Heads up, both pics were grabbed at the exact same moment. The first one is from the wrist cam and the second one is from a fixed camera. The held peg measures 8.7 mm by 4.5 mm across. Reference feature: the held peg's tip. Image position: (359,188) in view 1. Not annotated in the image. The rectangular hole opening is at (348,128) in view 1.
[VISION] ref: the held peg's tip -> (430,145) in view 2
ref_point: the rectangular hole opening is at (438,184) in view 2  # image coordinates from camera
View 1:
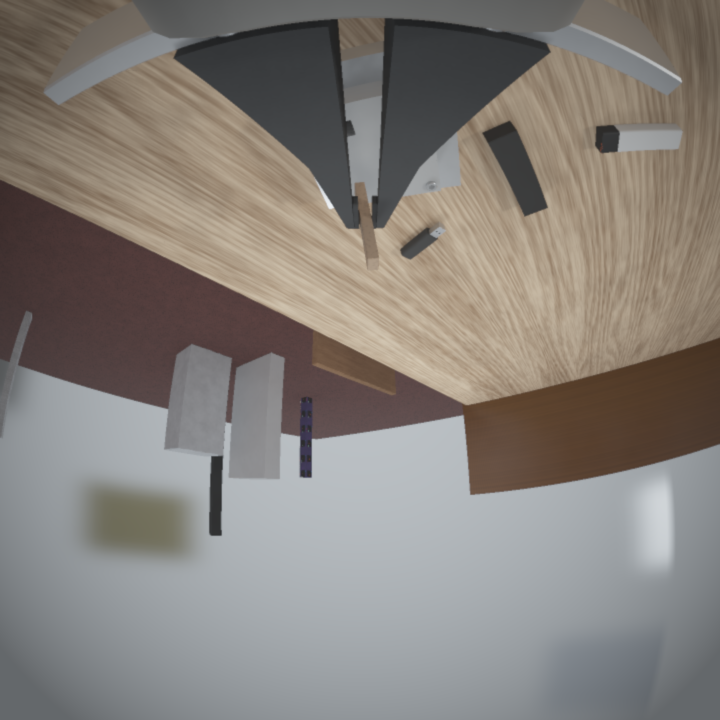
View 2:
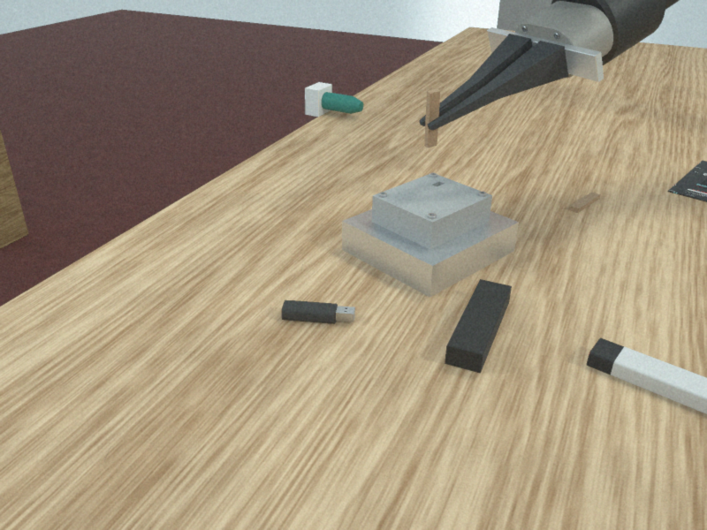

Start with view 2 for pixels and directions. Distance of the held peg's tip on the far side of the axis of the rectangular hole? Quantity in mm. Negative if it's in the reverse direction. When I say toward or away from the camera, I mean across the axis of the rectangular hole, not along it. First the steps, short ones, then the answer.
View 2: tip at (430,145), rectangular hole at (438,184)
View 1: tip at (359,188), rectangular hole at (348,128)
Let g be the gap along the axis, d the offset away from view 2's camera, and s the offset to the right in view 2
s ≈ -7.9 mm
In view 2 it looks 27.9 mm out along the axis: 0.92 g + 0.39 d = 27.9
In view 1 it looks 5.2 mm across the axis (right is positive): -0.83 d + 0.56 s = 5.2
Solving: g = 35.2 mm, d = -11.6 mm
So: -11.6
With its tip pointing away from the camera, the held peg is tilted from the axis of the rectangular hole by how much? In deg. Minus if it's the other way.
8
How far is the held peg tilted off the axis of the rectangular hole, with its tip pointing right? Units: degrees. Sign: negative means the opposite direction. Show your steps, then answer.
Tip at (430,145)
30 mm back along its center line: (432,108)
If it were straight, that would be at (433,106)
The difference has a component of 0.8 px left
At about 1.4 px/mm, that's 0.8 / 1.4 = 0.6 mm
Its tail end leans asin(0.6 / 30) = 1° that way, so its tip points right
So: 1
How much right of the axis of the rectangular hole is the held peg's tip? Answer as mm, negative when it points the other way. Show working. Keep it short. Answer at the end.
Tip at (430,145), rectangular hole at (438,184)
Gap along the axis ≈ 35.2 mm
Pushed straight in, it lands at (427,189)
Its miss has a component of 10.2 px left
Scale that way ≈ 1.29 px/mm
Offset = 10.2 / 1.29 = 7.9 mm
So: -7.9
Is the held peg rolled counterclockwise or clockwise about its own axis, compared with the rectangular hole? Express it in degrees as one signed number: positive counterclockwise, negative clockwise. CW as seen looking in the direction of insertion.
-14
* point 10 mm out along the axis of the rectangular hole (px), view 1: (348,137)
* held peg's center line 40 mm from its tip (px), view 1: (372,258)
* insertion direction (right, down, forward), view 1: [-0.02, -0.93, 0.37]
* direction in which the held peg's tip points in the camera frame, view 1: [-0.13, -0.95, 0.27]
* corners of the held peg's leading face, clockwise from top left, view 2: (424,145), (433,143), (437,145), (427,148)
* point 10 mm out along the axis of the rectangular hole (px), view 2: (439,172)
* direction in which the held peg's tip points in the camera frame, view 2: [0.03, 0.79, 0.62]
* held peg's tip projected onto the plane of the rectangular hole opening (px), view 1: (357,149)
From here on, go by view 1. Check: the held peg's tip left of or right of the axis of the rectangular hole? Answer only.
right
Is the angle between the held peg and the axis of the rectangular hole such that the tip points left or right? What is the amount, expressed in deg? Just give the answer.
left, 6°
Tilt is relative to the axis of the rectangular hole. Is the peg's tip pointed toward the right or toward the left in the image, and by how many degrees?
Toward the left, 6°
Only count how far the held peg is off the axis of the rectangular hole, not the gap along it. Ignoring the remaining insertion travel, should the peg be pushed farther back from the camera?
No.
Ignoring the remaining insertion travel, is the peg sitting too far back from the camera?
Yes.
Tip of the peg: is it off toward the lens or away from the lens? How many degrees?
Toward the lens, 6°
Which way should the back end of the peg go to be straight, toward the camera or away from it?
Toward the camera, by 6°.
